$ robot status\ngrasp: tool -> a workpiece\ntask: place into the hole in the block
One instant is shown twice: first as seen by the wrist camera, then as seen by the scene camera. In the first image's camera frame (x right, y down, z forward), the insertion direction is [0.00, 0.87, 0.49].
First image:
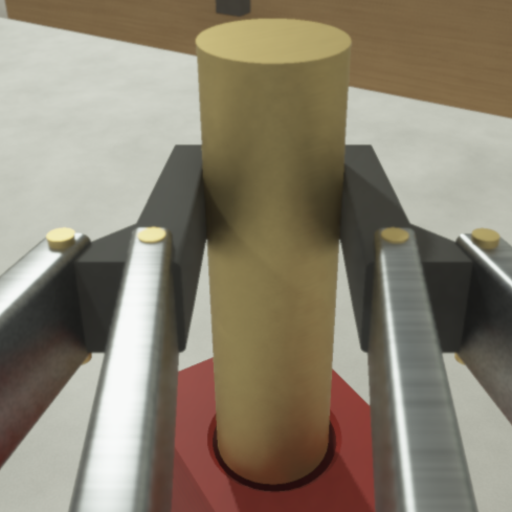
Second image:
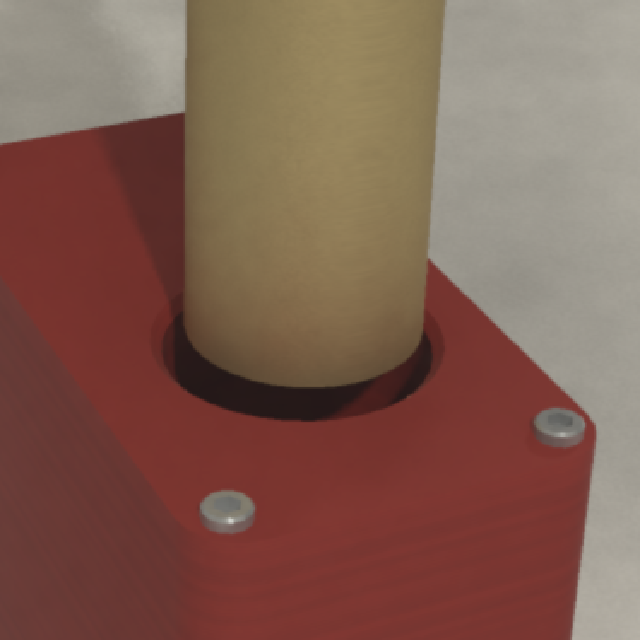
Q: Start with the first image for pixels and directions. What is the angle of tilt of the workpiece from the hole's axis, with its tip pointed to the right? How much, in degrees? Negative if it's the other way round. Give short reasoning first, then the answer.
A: Tip at [272, 437]
50 mm back along its center line: [273, 291]
If it were straight, that would be at [272, 290]
The difference has a component of 0.2 px to the right
At about 4.16 px/mm, that's 0.2 / 4.16 = 0.0 mm
Its top leans asin(0.0 / 50) = 0° that way
=> 0
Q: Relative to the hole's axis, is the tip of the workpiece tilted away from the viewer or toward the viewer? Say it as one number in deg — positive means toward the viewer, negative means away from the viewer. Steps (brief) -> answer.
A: Tip at [272, 437]
50 mm back along its center line: [273, 291]
If it were straight, that would be at [272, 290]
The difference has a component of 0.1 px toward the viewer
At about 2.52 px/mm, that's 0.1 / 2.52 = 0.0 mm
Its top leans asin(0.0 / 50) = 0° that way
=> 0
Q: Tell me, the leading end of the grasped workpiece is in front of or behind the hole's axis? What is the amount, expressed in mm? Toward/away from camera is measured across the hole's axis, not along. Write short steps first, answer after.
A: The first image: tip at [272, 437], hole at [274, 434]
The second image: tip at [303, 322], hole at [297, 339]
Let g be the gap along the axis, d the offset away from the first image's camera, and s the offset to the right in the first image
s ≈ -0.5 mm
In the first image it looks -0.6 mm out along the axis: 0.67 g + 0.75 d = -0.6
In the second image it looks 2.1 mm out along the axis: 0.85 g - 0.53 d + 0.05 s = 2.1
Solving: g = 1.3 mm, d = -1.9 mm
=> In front, 1.9 mm
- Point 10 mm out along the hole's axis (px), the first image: [274, 408]
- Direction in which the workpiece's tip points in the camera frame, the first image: [0.00, 0.87, 0.49]
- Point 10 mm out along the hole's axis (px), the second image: [300, 271]
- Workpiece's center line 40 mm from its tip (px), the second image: [314, 35]
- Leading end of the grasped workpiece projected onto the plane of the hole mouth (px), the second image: [303, 331]
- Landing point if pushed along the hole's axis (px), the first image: [272, 440]
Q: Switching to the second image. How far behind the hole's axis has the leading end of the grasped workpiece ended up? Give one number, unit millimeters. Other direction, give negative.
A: 2.0
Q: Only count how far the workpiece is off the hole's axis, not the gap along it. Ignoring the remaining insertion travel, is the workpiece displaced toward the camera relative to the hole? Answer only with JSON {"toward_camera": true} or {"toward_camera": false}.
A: {"toward_camera": false}
